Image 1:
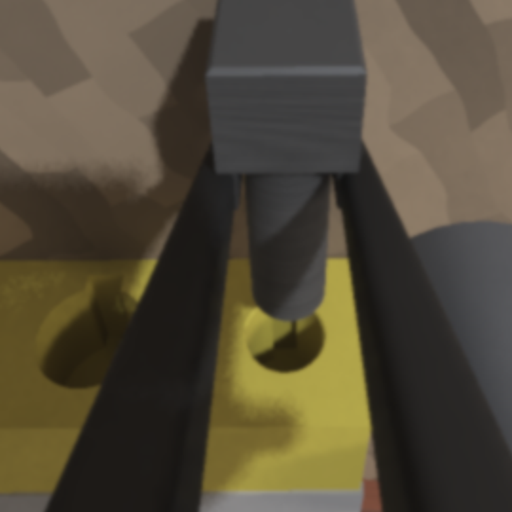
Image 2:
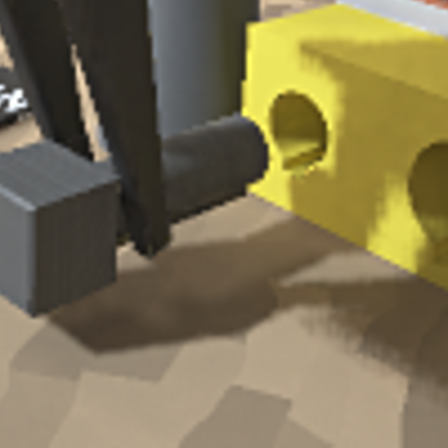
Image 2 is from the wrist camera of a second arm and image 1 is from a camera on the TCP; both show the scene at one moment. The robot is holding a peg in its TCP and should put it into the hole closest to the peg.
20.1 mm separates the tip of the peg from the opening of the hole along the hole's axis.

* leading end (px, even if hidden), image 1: (288, 290)
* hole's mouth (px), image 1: (284, 333)
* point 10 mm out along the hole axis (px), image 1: (284, 313)
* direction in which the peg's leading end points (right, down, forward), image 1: [0.01, 0.78, 0.63]
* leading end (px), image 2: (246, 148)
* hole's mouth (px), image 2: (297, 130)
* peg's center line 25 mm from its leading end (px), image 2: (181, 172)
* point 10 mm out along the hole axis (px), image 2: (274, 138)
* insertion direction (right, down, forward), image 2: [0.70, -0.14, 0.70]
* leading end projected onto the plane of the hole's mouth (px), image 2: (294, 131)
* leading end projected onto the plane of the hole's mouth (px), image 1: (288, 331)
